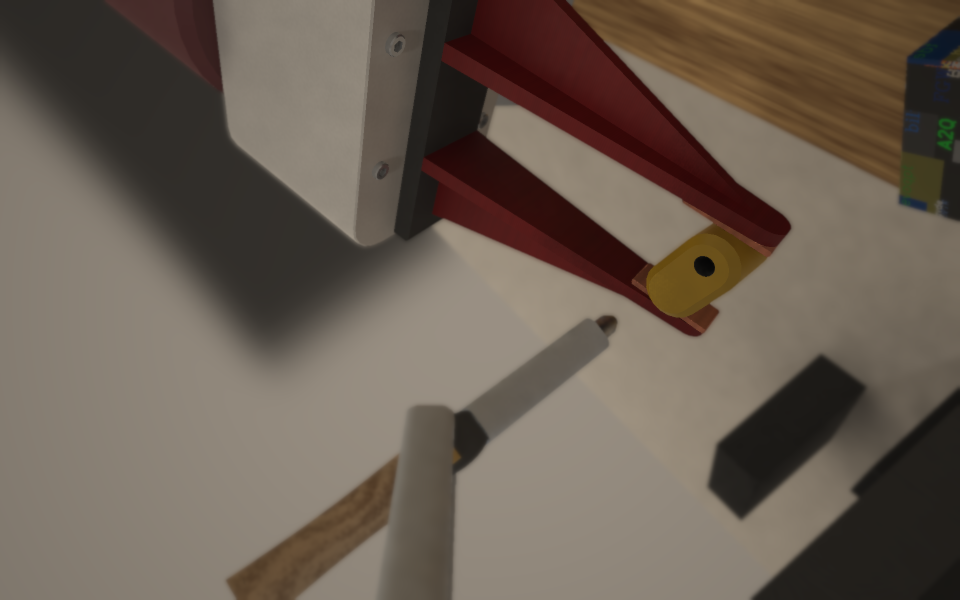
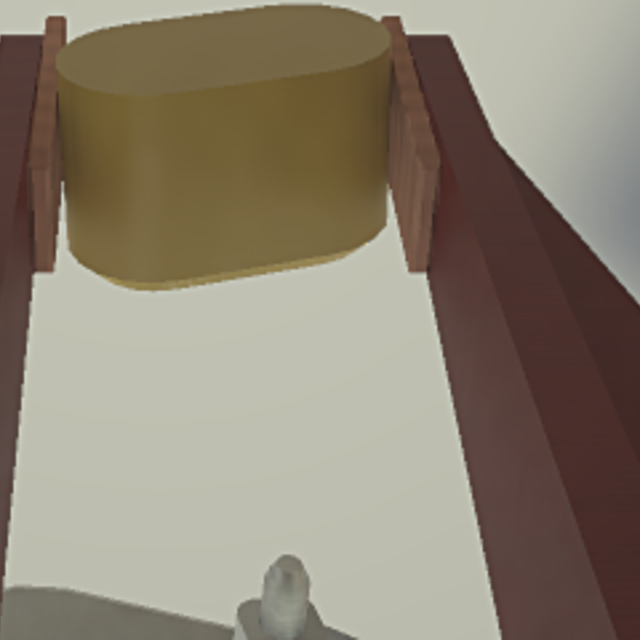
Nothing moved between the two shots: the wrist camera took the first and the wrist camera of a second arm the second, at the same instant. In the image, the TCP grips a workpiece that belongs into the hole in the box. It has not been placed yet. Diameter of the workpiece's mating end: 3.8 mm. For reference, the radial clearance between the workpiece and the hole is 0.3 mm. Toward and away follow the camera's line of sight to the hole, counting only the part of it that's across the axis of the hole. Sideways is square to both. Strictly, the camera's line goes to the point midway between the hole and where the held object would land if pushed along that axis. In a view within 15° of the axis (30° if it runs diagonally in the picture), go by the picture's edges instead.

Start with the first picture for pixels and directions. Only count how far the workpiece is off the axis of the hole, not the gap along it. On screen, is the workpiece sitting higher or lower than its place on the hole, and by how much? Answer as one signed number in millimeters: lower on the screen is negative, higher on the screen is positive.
+2 mm
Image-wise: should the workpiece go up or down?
Down
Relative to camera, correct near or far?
Near
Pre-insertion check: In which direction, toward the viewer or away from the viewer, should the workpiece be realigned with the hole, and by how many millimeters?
Toward the viewer, 2 mm
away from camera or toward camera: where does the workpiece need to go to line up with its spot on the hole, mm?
toward camera, 2 mm
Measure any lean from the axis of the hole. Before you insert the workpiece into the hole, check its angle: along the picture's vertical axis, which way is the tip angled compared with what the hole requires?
Up
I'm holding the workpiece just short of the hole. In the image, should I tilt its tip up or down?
Down
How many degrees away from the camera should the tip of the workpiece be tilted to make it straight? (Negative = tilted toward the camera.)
6°
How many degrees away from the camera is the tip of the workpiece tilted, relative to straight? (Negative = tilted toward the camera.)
-6°
